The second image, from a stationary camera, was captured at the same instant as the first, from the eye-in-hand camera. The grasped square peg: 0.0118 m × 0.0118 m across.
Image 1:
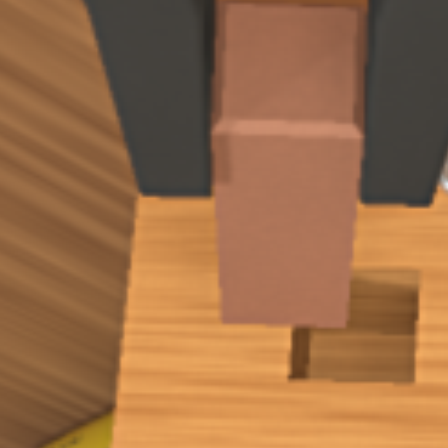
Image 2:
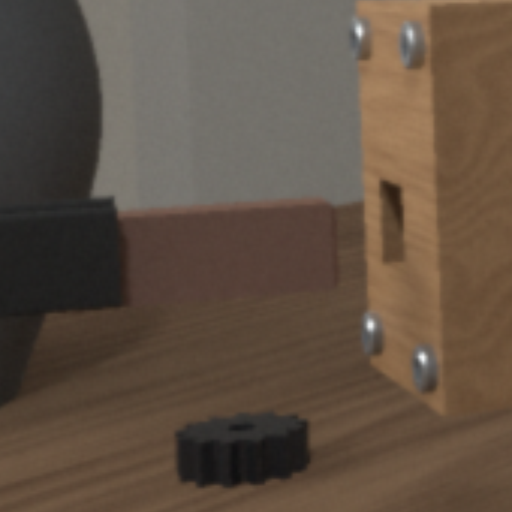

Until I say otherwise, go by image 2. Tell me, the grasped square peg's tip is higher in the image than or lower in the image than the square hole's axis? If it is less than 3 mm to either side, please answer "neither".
neither
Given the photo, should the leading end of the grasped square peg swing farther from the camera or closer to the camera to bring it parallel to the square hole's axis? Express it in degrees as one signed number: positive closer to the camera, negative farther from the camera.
-6
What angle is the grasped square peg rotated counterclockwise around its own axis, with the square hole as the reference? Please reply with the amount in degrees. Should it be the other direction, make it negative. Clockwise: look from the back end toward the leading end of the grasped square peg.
+2
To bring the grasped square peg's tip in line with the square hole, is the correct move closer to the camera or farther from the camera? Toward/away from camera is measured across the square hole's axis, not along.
farther
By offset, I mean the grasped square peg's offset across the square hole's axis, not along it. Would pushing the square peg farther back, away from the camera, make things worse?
No
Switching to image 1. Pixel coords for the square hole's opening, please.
(355, 324)
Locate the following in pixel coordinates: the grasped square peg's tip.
(285, 272)
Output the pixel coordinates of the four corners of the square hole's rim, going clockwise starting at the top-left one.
(297, 265), (420, 268), (414, 383), (288, 380)
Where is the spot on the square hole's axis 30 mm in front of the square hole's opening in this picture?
(331, 176)
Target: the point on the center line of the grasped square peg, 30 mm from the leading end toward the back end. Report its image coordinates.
(288, 109)
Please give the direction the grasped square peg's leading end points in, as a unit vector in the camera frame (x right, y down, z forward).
[-0.02, 0.29, 0.96]
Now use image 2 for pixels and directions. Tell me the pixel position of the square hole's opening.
(392, 225)
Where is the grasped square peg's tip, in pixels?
(333, 241)
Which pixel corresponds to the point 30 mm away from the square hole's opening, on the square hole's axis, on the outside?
(176, 245)
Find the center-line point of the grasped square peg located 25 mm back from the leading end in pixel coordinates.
(144, 256)
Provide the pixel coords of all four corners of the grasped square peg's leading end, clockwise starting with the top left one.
(327, 202), (336, 207), (339, 282), (330, 274)
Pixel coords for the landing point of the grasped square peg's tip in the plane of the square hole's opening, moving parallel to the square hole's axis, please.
(403, 235)
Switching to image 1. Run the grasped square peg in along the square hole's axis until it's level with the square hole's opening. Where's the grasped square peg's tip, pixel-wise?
(295, 316)
